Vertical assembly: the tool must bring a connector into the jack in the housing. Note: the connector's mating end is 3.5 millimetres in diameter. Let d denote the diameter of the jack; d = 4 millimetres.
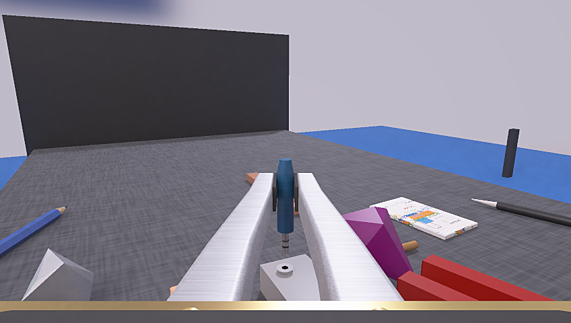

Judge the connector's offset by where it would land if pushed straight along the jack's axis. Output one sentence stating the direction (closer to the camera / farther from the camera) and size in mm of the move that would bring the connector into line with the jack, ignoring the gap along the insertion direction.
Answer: Move it 11.4 mm farther from the camera.
